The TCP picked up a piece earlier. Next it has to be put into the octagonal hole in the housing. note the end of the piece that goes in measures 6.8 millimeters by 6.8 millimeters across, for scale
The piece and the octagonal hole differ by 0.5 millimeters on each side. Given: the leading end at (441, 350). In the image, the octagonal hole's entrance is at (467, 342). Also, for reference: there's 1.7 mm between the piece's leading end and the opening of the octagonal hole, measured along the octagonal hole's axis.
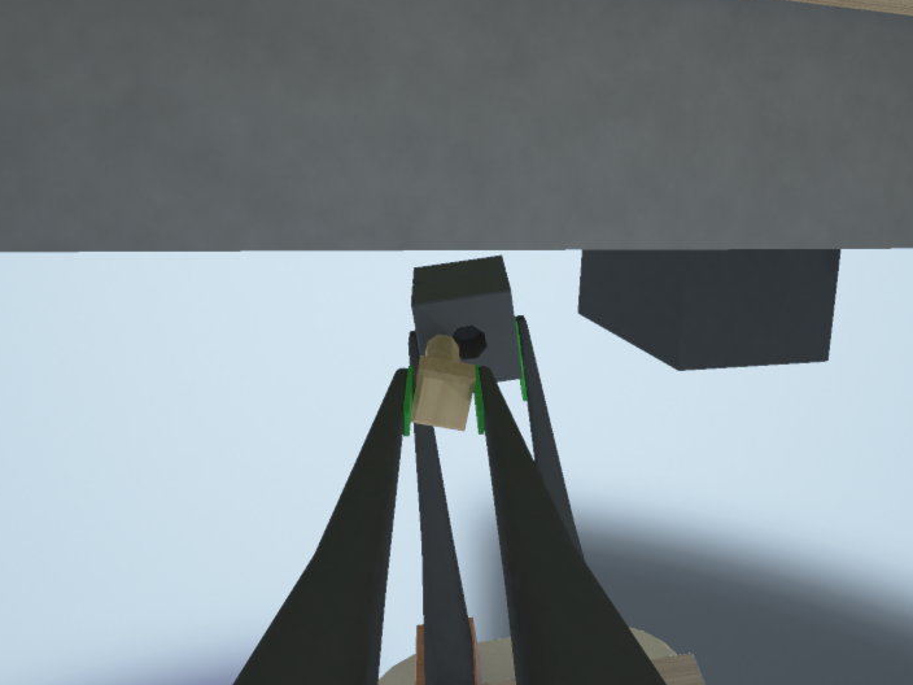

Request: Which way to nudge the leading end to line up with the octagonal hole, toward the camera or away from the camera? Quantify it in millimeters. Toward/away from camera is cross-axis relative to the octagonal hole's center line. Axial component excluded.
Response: 0.4 mm toward
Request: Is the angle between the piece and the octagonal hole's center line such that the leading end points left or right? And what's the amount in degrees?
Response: 0°
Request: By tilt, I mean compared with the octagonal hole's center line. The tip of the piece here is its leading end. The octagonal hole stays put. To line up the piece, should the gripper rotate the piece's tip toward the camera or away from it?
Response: Rotate the tip 7° toward the camera.
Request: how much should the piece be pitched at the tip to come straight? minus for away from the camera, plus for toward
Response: +7°
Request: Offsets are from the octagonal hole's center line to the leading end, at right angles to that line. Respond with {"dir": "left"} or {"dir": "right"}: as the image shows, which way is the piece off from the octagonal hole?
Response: {"dir": "left"}
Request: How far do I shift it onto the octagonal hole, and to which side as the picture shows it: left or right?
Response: 5.7 mm to the right
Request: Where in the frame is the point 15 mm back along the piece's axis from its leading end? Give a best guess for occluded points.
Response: (442, 376)
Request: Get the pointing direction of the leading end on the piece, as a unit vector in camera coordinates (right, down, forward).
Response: [-0.04, -0.17, 0.98]
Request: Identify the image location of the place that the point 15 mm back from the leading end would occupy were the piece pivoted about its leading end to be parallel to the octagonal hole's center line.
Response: (442, 385)
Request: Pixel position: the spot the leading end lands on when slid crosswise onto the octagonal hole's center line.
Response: (468, 346)
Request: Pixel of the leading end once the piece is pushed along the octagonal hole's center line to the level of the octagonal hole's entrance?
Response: (441, 346)
